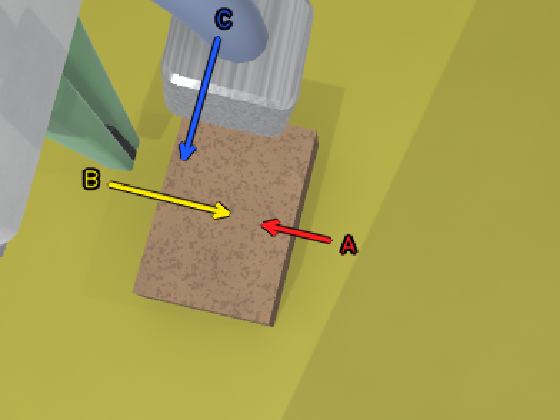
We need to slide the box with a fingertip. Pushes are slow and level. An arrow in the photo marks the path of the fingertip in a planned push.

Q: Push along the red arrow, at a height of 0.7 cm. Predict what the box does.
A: It slides along with almost no turn.

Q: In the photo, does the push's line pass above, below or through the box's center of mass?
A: Through it

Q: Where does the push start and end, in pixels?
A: From (329, 240) to (264, 225)
